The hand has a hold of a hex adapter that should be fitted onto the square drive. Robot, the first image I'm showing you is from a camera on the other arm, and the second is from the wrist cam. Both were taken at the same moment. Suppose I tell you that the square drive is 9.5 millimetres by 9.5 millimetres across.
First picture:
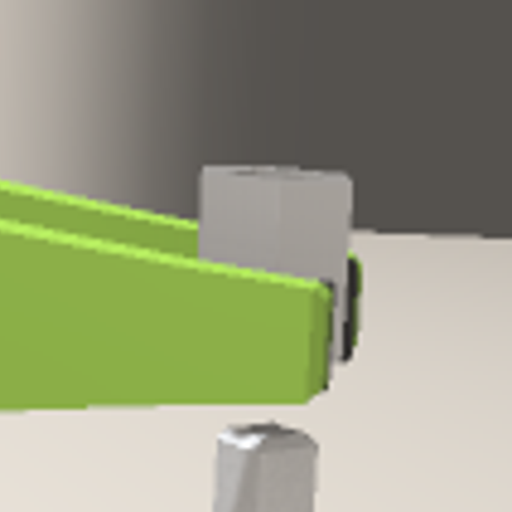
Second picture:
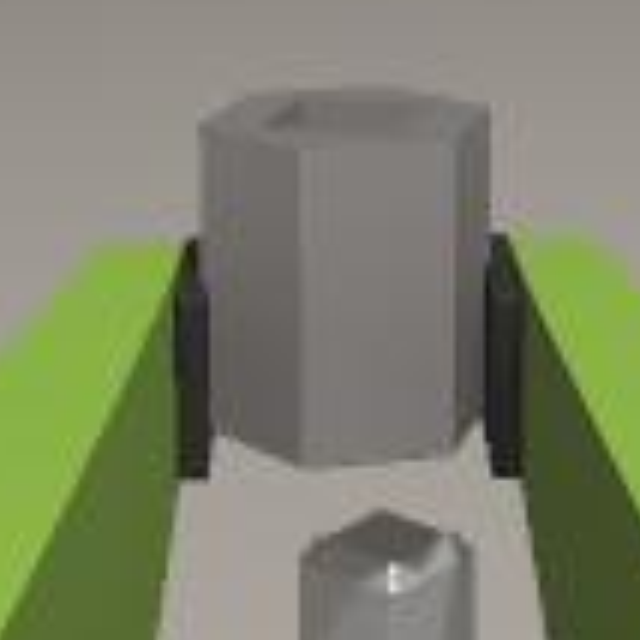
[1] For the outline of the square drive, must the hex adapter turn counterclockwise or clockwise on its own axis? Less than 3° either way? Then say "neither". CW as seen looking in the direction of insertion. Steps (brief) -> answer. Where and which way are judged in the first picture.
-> Across its lower end, its midline runs from (197, 341) to (336, 362)
Matched to the square drive, that would run from (218, 338) to (316, 365)
So it's rolled about 24° counterclockwise
Final answer: Clockwise
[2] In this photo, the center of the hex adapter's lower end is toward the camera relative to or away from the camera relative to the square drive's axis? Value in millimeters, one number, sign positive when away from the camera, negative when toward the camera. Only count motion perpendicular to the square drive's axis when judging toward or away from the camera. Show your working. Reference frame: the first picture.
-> The first picture: lower end at (265, 352), square drive at (268, 430)
The second picture: lower end at (349, 418), square drive at (386, 535)
Let g be the gap along the axis, d the offset away from the first picture's camera, and s the offset to the right in the first picture
s ≈ -0.9 mm
In the first picture it looks 9.7 mm out along the axis: 0.98 g + 0.21 d = 9.7
In the second picture it looks -2.6 mm across the axis (right is positive): -0.98 d - 0.17 s = -2.6
Solving: g = 9.3 mm, d = 2.8 mm
Final answer: 2.8
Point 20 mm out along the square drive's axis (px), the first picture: (277, 270)
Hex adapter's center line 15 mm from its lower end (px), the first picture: (272, 232)
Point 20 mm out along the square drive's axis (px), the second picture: (384, 268)
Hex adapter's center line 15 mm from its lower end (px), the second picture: (347, 214)
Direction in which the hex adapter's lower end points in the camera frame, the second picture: [0.01, 0.99, 0.13]
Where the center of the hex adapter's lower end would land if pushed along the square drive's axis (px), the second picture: (350, 543)
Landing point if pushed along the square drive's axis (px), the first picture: (261, 425)
